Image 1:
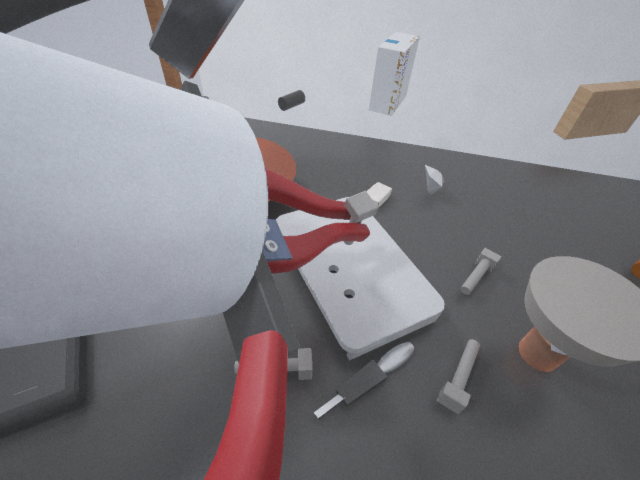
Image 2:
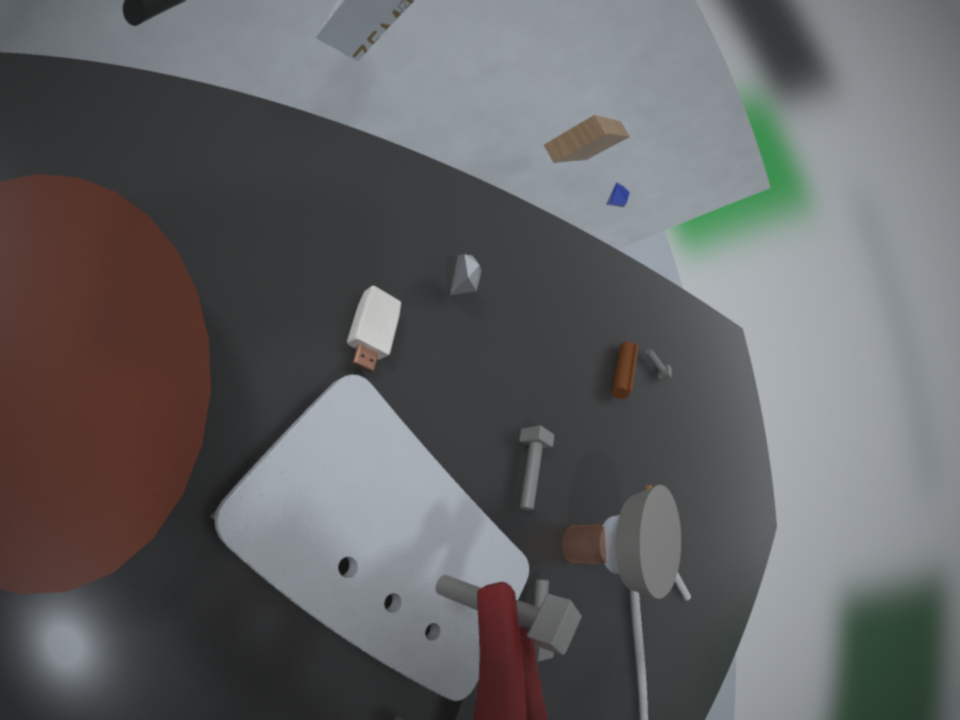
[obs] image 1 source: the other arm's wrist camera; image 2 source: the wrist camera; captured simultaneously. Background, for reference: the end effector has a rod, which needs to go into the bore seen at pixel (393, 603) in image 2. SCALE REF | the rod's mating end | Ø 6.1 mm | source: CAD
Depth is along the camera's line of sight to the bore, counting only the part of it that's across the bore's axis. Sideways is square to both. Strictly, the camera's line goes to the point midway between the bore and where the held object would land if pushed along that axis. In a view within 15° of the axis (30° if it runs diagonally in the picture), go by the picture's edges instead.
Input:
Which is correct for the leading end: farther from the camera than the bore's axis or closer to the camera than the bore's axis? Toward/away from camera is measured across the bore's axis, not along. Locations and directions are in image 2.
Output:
farther
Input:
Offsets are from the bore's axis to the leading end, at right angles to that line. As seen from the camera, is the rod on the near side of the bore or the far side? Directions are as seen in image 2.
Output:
far
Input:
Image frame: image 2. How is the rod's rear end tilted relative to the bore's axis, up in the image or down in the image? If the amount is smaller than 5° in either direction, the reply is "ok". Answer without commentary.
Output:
down
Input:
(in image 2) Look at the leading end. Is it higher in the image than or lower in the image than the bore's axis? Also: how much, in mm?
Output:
higher, 9 mm
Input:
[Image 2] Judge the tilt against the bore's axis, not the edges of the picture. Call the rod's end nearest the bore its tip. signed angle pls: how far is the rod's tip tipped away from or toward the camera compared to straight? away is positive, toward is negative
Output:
-13°
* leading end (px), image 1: [348, 240]
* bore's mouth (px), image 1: [333, 269]
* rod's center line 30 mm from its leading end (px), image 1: [359, 211]
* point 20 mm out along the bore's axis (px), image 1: [336, 245]
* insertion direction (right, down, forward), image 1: [-0.05, 0.69, 0.72]
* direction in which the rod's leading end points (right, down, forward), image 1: [-0.10, 0.47, 0.88]
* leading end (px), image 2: [443, 584]
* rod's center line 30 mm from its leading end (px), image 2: [541, 620]
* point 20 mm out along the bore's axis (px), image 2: [435, 616]
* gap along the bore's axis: 19 mm
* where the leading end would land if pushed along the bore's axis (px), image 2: [403, 576]
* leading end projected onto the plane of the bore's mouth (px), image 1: [345, 262]
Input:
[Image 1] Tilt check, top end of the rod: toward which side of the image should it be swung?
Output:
Left
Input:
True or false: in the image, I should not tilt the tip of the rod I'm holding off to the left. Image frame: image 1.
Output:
True
